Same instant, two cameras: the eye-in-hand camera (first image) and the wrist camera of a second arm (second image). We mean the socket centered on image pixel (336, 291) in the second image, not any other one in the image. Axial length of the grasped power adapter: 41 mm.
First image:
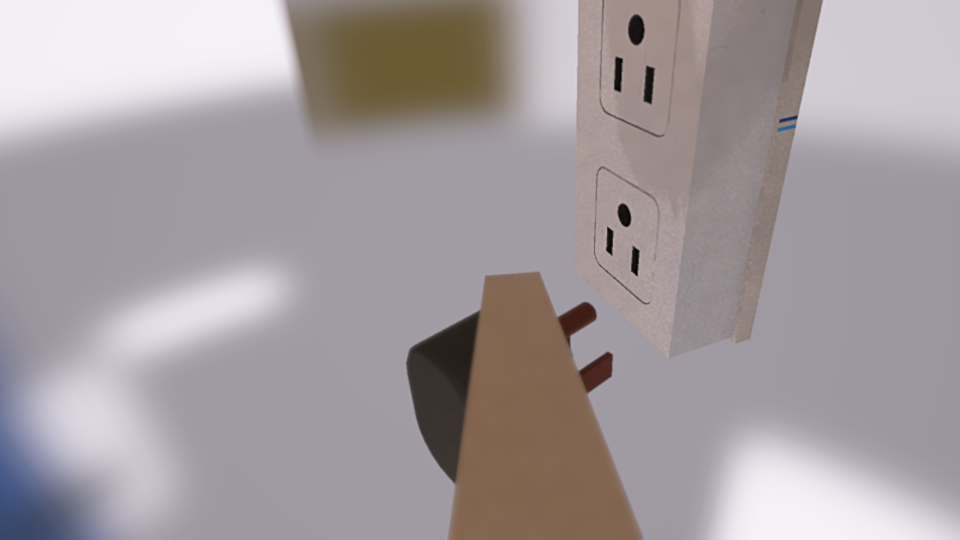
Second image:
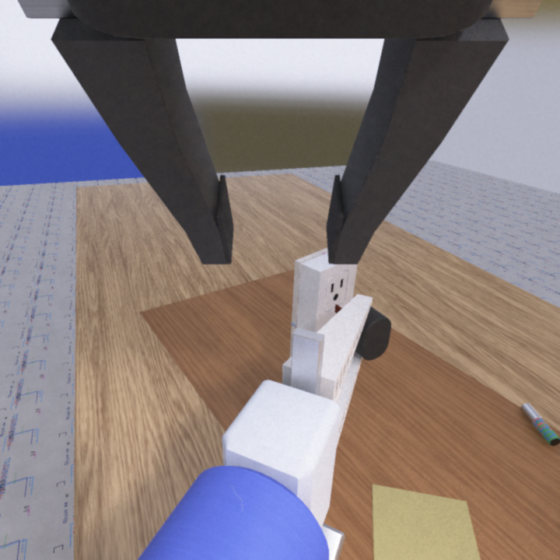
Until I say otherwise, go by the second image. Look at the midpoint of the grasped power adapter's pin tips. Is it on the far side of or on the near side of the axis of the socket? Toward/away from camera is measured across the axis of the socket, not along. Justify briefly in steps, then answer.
The second image: tip at (341, 312), socket at (336, 291)
The first image: tip at (589, 332), socket at (623, 234)
Let g be the gap along the axis, d the offset away from the second image's camera, and s the offset downward in the second image
s ≈ 13.2 mm
In the second image it looks 10.1 mm out along the axis: 0.86 g + 0.5 d - 0.01 s = 10.1
In the first image it looks 19.2 mm across the axis (down is positive): -0.92 d - 0.39 s = 19.2
Solving: g = 27.3 mm, d = -26.5 mm
Final answer: near side
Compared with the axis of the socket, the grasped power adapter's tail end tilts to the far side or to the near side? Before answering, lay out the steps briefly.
Tip at (341, 312)
30 mm back along its center line: (367, 332)
If it were straight, that would be at (376, 328)
The difference has a component of 4.6 px to the near side
At about 0.6 px/mm, that's 4.6 / 0.6 = 7.7 mm
Its tail end leans asin(7.7 / 30) = 15° that way, so its tip points to the far side
Final answer: near side
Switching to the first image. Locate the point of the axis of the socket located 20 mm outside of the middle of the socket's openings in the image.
(557, 251)
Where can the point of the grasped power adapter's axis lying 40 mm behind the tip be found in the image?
(444, 424)
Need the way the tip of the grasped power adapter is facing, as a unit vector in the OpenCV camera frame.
[0.78, -0.38, 0.49]
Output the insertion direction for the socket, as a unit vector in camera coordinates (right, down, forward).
[0.93, -0.24, 0.27]
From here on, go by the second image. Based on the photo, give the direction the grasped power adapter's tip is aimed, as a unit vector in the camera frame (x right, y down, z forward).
[-0.47, -0.40, 0.79]
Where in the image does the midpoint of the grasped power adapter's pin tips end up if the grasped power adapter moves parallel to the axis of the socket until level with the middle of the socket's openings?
(314, 298)
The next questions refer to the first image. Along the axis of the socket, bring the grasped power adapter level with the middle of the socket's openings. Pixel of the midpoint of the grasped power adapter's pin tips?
(691, 300)
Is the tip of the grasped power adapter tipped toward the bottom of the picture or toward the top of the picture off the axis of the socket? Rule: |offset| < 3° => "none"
up
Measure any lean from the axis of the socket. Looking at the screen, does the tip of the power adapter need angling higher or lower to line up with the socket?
Lower
